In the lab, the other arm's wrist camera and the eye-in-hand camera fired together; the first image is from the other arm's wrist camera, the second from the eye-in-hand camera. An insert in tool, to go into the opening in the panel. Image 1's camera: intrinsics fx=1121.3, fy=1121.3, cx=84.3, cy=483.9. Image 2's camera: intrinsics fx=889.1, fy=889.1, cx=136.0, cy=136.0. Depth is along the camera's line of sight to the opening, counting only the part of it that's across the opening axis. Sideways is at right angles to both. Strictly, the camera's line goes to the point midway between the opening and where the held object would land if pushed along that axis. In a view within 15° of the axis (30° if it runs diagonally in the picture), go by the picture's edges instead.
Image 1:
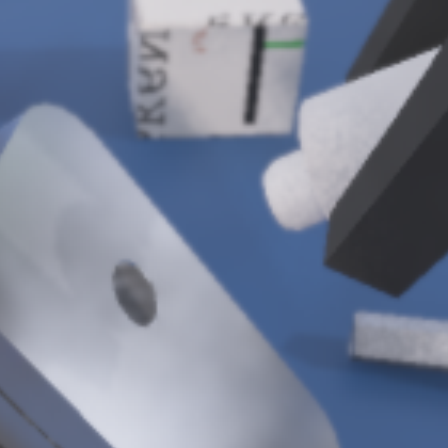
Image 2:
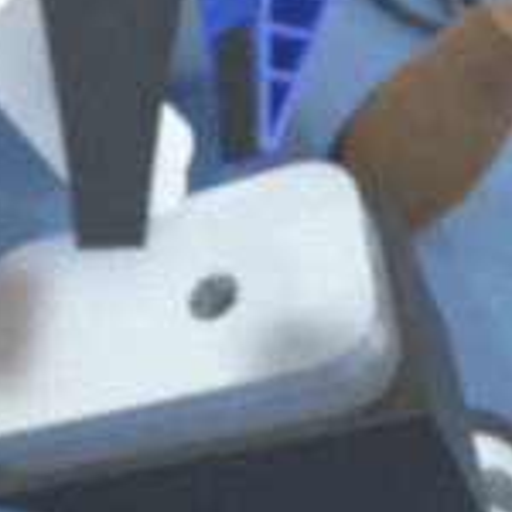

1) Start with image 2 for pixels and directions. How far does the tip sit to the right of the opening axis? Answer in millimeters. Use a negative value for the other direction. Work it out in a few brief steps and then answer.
Tip at (163, 194), opening at (212, 296)
Gap along the axis ≈ 18.9 mm
Pushed straight in, it lands at (228, 291)
Its miss has a component of 16.1 px right
Scale that way ≈ 8.02 px/mm
Offset = 16.1 / 8.02 = 2.0 mm
Answer: 2.0

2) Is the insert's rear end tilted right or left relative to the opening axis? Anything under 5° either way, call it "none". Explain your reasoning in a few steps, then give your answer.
Tip at (163, 194)
20 mm back along its center line: (57, 78)
If it were straight, that would be at (76, 66)
The difference has a component of 23.0 px left
At about 10.12 px/mm, that's 23.0 / 10.12 = 2.3 mm
Its rear end leans asin(2.3 / 20) = 7° that way, so its tip points right
Answer: left

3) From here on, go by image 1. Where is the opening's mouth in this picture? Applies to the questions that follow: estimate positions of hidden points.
(136, 293)

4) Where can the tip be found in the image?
(279, 199)

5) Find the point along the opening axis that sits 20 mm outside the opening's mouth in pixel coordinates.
(303, 209)

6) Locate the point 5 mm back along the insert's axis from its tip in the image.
(330, 177)

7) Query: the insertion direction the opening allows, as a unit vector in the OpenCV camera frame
[-0.72, 0.27, 0.63]

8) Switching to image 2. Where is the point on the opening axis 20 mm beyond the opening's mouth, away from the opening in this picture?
(141, 195)

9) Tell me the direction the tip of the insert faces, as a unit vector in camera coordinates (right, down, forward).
[0.54, 0.61, 0.58]

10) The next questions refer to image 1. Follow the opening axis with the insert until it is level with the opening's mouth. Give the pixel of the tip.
(122, 280)

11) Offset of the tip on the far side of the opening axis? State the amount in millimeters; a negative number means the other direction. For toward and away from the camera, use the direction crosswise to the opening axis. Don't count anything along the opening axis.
-1.1

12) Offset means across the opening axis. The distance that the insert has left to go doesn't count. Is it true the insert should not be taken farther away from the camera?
No
